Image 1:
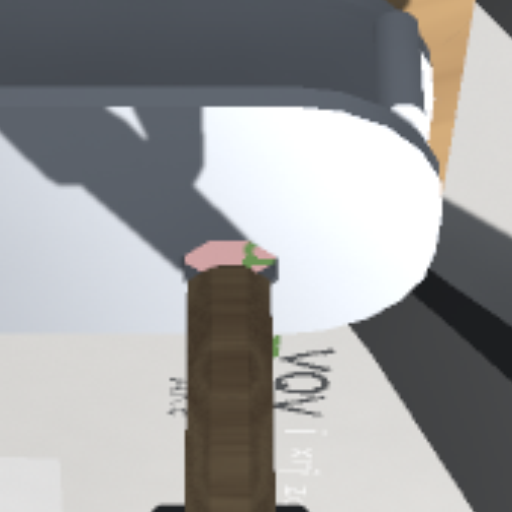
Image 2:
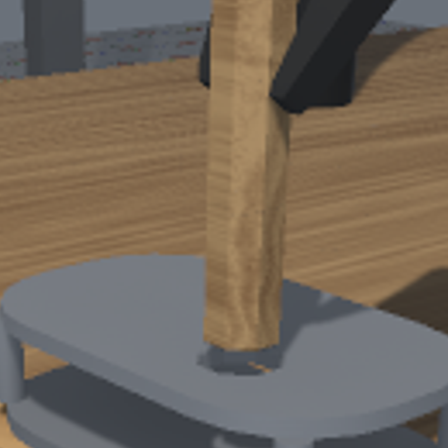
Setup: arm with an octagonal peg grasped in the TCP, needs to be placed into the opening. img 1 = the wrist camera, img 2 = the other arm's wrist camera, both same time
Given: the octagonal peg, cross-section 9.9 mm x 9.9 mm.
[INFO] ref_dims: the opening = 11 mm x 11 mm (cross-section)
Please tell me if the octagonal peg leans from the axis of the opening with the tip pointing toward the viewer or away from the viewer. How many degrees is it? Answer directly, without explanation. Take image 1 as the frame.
0°

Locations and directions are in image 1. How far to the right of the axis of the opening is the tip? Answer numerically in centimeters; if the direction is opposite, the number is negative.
0.0
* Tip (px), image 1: (229, 288)
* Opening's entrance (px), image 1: (229, 270)
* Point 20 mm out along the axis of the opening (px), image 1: (229, 415)
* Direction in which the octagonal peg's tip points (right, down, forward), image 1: [0.00, -0.85, 0.52]
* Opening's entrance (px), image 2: (240, 359)
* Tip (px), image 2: (241, 338)
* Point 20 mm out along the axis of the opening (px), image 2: (245, 207)
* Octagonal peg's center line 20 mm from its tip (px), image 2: (247, 183)
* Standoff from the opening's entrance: 0.3 cm
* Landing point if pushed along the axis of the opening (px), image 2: (240, 358)
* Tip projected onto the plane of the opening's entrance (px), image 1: (229, 269)
